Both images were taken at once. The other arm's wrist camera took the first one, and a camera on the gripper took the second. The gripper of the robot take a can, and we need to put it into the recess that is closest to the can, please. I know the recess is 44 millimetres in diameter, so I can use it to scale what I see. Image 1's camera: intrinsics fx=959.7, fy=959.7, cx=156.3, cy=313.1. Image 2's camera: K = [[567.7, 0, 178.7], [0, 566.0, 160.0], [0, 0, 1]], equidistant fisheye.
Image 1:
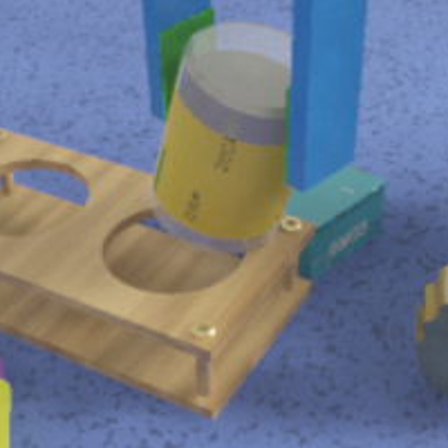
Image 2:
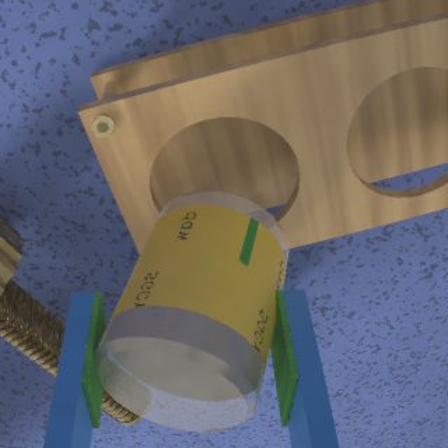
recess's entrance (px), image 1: (174, 246)
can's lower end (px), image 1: (212, 209)
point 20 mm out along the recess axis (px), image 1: (170, 192)
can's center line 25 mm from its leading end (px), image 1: (233, 147)
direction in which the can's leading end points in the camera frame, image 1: [-0.19, 0.63, 0.76]
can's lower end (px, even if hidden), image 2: (222, 239)
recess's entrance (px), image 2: (225, 184)
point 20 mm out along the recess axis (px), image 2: (230, 227)
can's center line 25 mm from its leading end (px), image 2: (201, 302)
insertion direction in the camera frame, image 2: [0.00, -0.53, 0.85]
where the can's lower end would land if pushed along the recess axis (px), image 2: (221, 227)
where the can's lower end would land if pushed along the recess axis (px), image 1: (213, 224)
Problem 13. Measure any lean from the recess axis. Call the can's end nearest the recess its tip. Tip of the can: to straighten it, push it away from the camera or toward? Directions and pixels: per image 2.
Away
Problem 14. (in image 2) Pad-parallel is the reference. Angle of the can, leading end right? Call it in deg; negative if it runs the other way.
+15.7
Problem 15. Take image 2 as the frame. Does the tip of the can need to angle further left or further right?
Further left
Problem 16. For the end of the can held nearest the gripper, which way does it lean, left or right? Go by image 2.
left
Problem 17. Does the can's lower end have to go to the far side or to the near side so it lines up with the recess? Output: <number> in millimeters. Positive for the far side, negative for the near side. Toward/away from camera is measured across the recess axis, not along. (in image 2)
-15.8
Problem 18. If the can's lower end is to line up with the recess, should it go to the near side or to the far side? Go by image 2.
near side
